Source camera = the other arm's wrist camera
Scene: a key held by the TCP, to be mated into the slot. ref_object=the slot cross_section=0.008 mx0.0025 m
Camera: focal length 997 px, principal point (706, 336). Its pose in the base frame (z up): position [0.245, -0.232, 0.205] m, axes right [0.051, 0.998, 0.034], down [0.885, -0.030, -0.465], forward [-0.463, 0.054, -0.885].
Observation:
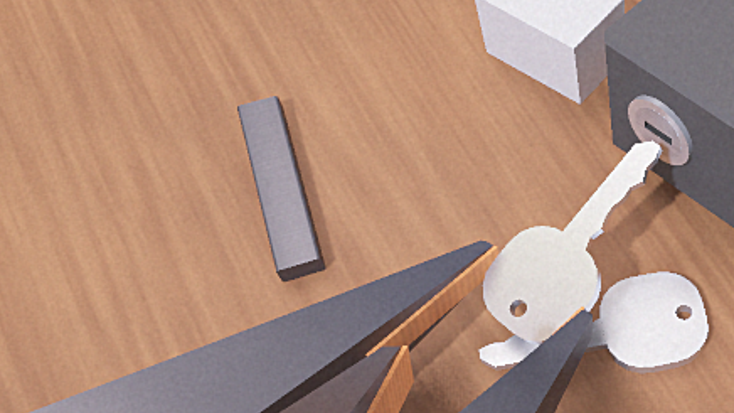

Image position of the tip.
(657, 145)
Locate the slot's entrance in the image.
(658, 132)
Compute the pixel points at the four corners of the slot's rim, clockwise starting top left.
(644, 120), (671, 138), (671, 145), (644, 127)
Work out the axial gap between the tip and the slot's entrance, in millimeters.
3 mm
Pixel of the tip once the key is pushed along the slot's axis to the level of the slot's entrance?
(666, 137)
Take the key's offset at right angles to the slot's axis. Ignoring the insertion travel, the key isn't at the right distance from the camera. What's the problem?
It's too close to the camera.
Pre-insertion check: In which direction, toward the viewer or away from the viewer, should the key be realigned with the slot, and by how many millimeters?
Away from the viewer, 2 mm
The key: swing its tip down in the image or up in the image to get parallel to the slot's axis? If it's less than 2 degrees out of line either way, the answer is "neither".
Down
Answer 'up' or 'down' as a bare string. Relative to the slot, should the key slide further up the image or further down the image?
up
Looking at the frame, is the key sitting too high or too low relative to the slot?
Too low
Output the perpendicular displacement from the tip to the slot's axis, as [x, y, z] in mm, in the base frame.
[-1.7, -1.8, -0.6]
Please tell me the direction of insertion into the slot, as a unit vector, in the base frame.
[-0.74, 0.67, 0.00]
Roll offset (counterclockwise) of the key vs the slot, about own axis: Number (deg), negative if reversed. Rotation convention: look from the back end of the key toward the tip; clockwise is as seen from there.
0.0
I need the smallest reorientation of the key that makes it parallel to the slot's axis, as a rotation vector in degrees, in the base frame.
[-13, -14, 2]
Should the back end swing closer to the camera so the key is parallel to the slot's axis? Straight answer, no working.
Yes
